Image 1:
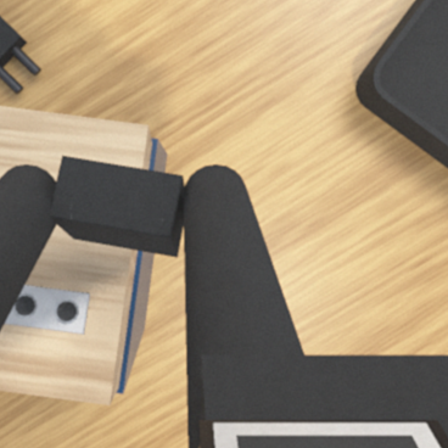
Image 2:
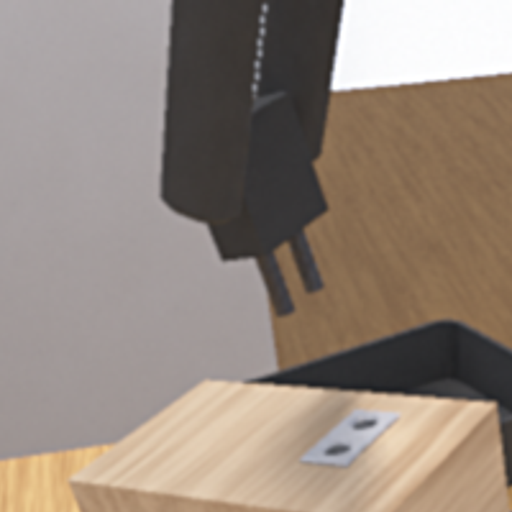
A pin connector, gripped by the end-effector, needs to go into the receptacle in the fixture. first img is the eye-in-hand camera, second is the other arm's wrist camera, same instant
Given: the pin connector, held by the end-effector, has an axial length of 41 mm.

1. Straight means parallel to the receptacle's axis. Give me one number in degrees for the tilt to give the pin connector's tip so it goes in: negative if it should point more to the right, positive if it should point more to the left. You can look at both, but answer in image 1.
+3°

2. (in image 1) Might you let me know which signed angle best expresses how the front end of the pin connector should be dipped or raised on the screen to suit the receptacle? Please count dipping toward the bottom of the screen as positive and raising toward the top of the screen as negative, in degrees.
-8°

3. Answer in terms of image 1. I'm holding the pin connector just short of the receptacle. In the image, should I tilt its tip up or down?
Up

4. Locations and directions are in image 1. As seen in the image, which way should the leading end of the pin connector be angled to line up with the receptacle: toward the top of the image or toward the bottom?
top

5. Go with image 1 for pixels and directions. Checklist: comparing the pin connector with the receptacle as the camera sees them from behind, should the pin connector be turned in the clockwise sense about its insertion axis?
No

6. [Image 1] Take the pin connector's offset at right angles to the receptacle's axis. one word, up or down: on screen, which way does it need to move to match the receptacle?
down

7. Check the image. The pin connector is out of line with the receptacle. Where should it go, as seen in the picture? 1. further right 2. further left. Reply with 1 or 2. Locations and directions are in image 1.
2

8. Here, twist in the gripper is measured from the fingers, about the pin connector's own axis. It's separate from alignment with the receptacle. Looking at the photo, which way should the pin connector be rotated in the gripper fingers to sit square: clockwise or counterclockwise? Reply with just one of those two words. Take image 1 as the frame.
counterclockwise

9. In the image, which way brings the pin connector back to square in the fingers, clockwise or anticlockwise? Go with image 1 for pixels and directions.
anticlockwise
